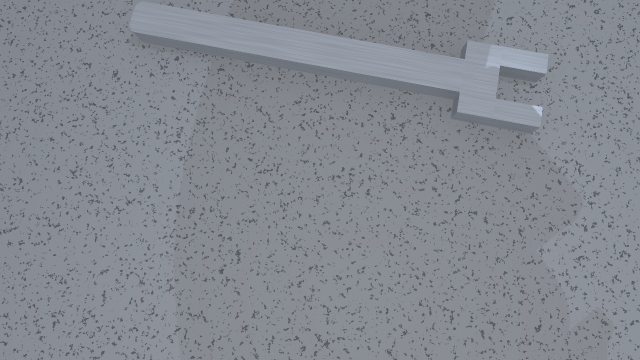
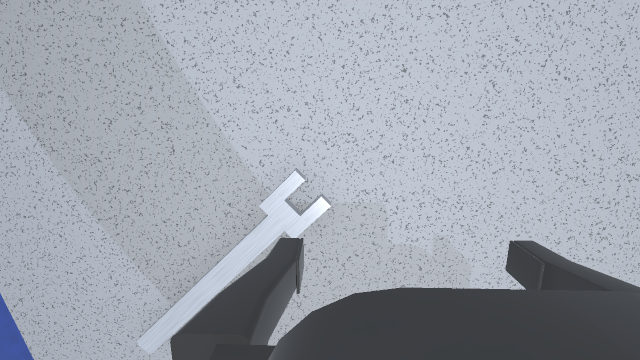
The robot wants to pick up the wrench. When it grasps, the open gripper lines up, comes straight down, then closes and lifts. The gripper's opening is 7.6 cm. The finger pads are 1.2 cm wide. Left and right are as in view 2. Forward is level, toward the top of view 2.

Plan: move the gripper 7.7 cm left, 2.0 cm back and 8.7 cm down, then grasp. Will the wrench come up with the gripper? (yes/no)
no

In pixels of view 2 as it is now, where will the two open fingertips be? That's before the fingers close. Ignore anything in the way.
(202, 221) and (313, 222)

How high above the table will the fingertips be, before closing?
0.6 cm

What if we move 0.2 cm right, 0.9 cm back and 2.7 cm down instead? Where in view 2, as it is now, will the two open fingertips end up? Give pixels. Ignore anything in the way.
(312, 244) and (475, 246)

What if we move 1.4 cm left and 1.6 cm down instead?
(273, 235) and (451, 238)

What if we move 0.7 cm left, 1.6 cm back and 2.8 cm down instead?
(294, 257) and (454, 259)

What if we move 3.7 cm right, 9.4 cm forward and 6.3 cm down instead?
(384, 27) and (535, 26)

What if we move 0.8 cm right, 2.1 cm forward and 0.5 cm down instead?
(324, 196) and (528, 198)

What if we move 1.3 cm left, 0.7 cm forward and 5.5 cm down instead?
(289, 195) and (427, 196)

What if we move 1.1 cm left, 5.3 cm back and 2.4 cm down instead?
(286, 329) and (441, 332)

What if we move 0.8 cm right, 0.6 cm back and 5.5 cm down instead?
(325, 218) and (463, 219)
